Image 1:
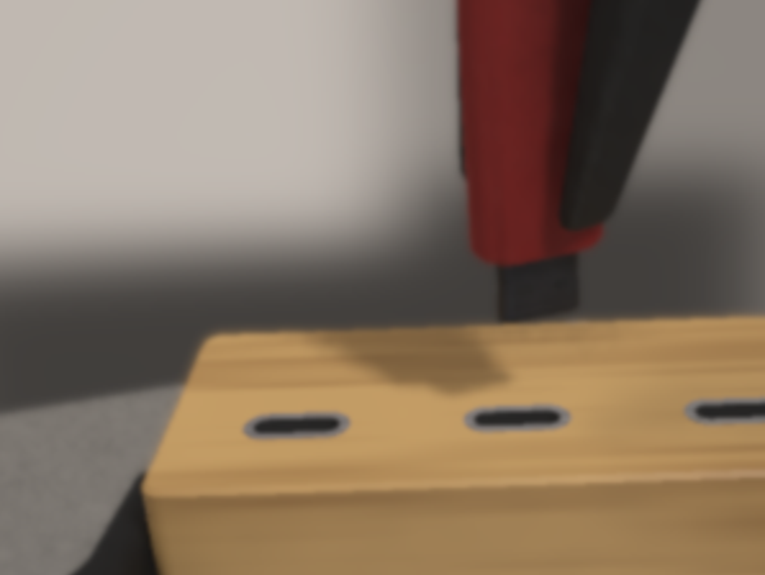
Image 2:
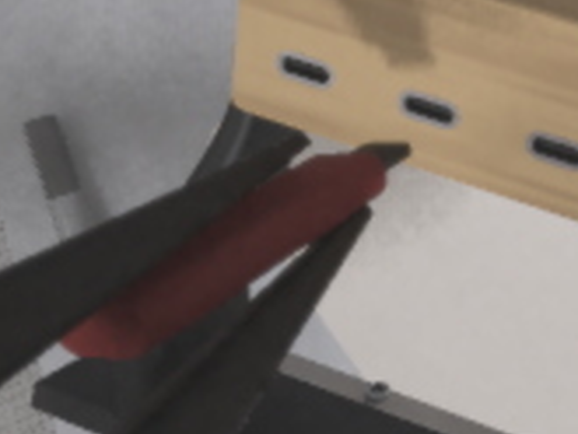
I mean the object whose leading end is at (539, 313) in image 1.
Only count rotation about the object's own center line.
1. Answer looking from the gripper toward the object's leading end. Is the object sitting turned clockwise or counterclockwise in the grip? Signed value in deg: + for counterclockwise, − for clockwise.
-26

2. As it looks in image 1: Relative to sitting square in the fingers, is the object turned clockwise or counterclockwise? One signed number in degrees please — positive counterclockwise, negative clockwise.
-26

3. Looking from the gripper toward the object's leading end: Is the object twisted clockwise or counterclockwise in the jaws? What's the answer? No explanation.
Clockwise
